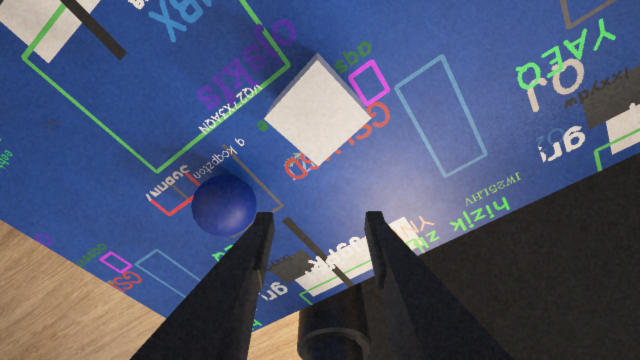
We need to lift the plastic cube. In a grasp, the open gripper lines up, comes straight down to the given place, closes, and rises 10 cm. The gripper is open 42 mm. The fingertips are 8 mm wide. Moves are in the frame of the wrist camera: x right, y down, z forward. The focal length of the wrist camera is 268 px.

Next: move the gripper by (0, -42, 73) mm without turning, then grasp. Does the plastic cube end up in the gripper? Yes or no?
No

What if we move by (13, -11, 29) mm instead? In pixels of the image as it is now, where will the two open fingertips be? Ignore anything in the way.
(305, 194) and (379, 193)

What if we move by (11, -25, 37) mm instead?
(303, 170) and (373, 169)
